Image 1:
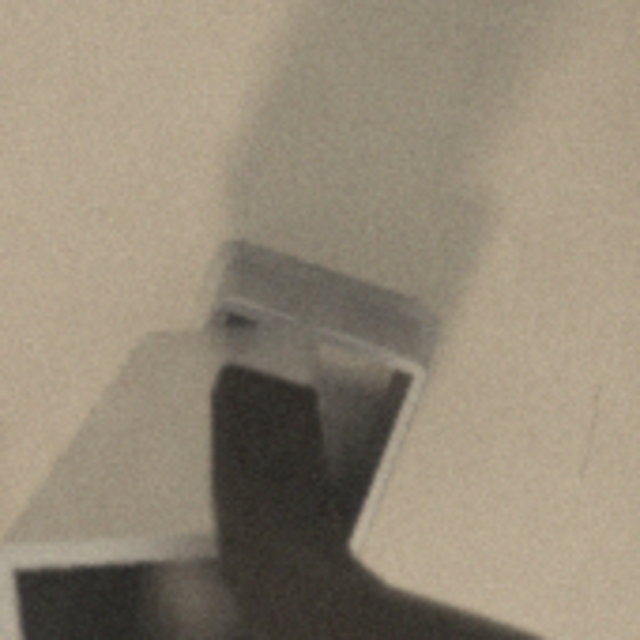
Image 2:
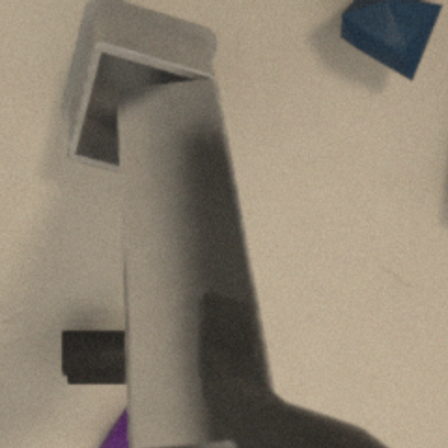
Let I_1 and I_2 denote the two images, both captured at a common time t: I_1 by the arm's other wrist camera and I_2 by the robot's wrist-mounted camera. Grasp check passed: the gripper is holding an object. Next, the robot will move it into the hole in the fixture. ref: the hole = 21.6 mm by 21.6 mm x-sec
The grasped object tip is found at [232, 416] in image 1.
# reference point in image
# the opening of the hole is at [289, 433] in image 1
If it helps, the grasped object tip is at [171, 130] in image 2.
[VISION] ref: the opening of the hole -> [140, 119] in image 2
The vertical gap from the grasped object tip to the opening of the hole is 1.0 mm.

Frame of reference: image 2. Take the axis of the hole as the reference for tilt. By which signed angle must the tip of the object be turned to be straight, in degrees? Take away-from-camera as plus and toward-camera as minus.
+5°

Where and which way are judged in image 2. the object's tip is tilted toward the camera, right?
yes

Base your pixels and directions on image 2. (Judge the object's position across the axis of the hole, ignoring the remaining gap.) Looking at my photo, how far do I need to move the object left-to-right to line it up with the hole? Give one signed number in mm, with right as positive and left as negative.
-6 mm

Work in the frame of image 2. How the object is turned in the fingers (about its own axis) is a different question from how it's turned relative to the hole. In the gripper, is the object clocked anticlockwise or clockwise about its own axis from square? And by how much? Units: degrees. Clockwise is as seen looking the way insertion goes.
anticlockwise, 24°

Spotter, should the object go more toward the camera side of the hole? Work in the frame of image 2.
Yes

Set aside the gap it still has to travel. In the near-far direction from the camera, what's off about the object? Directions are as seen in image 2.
It's too far from the camera.

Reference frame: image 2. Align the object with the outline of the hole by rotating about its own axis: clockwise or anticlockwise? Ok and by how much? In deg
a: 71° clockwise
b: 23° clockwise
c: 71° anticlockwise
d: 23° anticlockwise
b

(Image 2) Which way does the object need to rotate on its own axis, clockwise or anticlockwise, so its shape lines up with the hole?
clockwise
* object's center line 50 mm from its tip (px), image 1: [202, 521]
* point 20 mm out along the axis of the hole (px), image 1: [284, 487]
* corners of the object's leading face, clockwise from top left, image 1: [136, 333], [317, 320], [328, 499], [151, 510]
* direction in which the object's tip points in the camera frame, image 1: [0.08, -0.31, 0.95]
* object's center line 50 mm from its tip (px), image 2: [188, 282]
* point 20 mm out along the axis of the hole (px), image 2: [142, 164]
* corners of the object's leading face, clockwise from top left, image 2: [115, 89], [218, 77], [223, 169], [128, 179]
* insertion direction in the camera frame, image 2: [-0.06, -0.66, 0.75]
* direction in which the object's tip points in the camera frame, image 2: [-0.06, -0.73, 0.68]
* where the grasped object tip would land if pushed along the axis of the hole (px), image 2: [171, 128]
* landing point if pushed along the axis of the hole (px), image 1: [233, 414]

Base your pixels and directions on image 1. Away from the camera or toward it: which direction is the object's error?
Toward the camera.

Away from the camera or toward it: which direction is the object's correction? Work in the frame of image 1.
Away from the camera.
